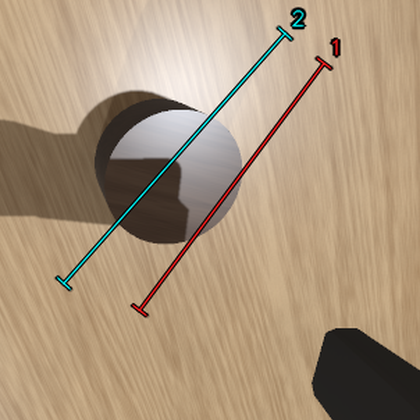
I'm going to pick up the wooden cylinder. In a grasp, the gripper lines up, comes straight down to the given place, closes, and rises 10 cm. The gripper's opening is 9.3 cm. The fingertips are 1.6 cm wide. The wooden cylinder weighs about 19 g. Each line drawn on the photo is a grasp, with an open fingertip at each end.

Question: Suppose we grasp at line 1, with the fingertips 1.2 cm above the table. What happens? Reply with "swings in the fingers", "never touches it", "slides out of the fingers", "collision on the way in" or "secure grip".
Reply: slides out of the fingers
